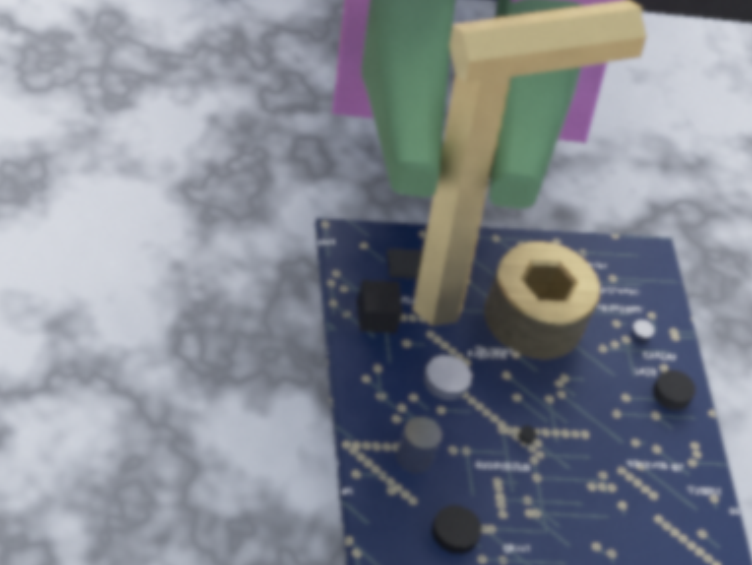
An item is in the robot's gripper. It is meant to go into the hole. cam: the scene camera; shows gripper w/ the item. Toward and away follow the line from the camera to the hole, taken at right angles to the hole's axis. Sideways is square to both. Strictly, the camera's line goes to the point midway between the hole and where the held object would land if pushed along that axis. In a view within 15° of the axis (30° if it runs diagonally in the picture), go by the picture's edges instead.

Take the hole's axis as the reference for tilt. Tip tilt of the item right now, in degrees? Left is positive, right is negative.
-5°

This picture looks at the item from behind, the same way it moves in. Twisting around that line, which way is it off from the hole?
Counterclockwise.

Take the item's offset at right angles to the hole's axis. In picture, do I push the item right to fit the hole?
Yes

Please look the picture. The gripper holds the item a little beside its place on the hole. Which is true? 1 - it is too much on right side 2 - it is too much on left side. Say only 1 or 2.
2

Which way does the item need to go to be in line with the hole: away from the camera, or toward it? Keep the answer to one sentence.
It needs to go away from the camera.

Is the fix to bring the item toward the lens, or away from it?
Away from the lens, 25.9 mm.

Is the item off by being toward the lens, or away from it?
Toward the lens, 25.9 mm.
